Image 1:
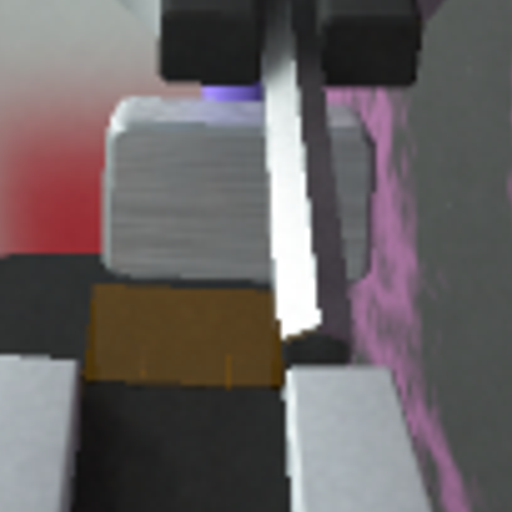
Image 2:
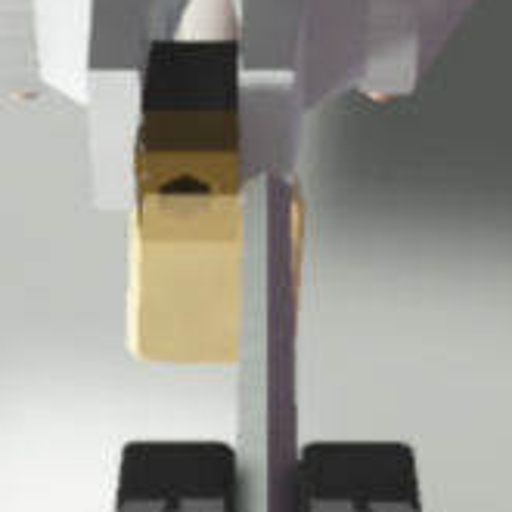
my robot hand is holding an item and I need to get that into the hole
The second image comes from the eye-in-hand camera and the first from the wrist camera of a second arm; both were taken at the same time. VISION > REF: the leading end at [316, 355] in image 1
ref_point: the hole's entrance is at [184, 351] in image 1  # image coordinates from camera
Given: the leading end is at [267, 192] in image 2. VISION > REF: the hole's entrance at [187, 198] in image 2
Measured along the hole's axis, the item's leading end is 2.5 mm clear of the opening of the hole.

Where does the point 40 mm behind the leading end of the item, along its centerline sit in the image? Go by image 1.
[288, 34]

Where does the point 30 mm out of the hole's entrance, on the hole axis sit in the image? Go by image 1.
[191, 86]

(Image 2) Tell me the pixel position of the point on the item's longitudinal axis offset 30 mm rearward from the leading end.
[267, 410]

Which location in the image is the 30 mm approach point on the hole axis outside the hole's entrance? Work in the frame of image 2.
[167, 411]

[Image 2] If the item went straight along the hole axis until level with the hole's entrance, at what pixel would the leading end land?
[267, 177]

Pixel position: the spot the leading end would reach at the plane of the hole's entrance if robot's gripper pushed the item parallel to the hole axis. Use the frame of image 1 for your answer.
[318, 381]

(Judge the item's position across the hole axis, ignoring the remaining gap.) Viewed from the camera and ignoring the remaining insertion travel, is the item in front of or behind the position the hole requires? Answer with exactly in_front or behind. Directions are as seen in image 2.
in_front
